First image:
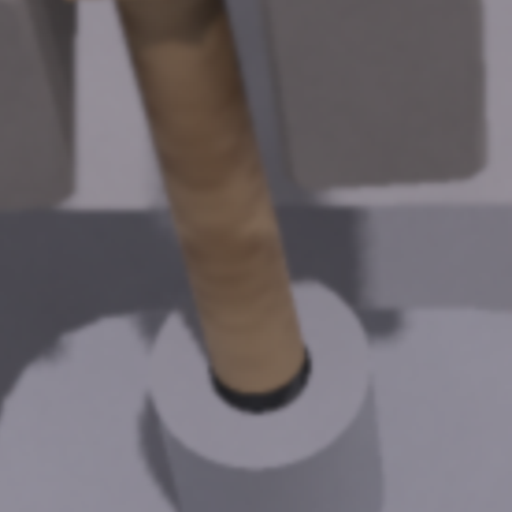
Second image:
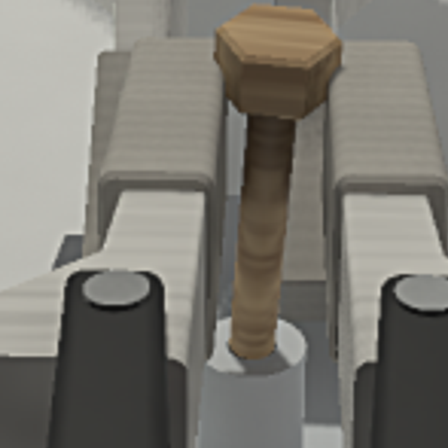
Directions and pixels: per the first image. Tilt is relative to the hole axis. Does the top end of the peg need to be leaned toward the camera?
Yes

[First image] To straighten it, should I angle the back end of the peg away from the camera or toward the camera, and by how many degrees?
Toward the camera, 9.3 degrees

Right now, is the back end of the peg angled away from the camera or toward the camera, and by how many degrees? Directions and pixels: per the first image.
Away from the camera, 9.3 degrees

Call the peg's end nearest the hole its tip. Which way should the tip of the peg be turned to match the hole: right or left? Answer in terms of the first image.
Left

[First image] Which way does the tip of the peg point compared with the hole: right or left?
Right

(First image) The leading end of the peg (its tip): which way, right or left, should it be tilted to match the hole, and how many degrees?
Left, 2.2°
